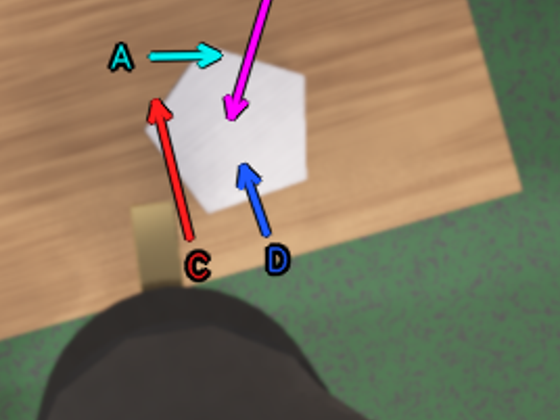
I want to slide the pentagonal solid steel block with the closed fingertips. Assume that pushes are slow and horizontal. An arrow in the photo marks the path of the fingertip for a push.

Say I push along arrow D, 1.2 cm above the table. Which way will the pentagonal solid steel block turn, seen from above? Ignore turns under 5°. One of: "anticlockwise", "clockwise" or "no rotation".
no rotation
